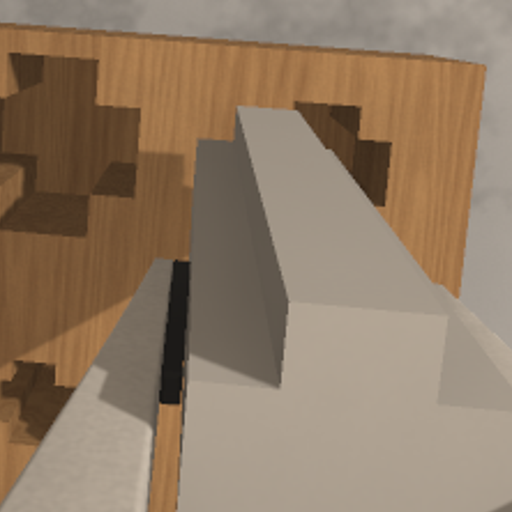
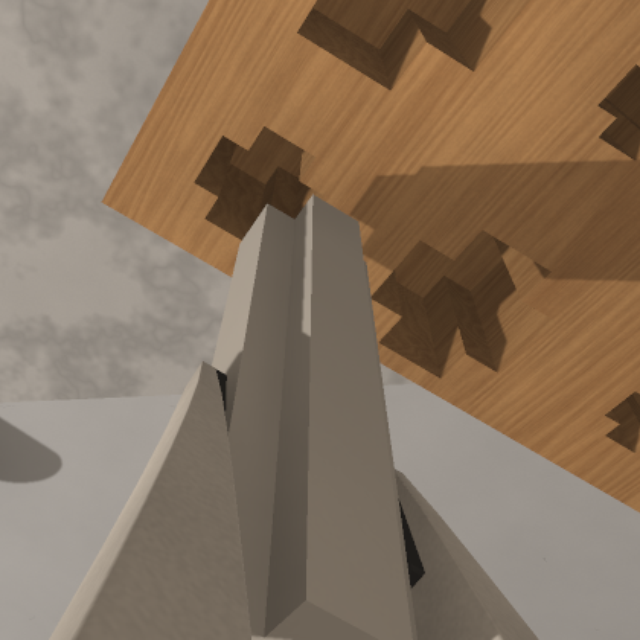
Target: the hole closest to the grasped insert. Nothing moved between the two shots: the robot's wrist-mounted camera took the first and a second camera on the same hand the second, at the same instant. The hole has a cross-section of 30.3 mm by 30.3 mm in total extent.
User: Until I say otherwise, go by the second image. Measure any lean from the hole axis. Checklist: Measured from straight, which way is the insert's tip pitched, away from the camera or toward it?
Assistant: The tip is pitched 2.2° away from the camera.
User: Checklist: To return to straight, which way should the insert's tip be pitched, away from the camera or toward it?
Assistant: The tip should be pitched 2.2° toward the camera.
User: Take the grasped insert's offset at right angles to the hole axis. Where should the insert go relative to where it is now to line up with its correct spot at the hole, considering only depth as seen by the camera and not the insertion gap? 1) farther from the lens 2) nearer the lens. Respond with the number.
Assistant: 2
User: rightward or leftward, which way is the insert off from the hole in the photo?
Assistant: rightward
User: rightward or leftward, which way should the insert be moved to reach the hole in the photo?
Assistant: leftward
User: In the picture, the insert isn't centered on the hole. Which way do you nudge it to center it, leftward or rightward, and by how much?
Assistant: Leftward, 13.2 mm
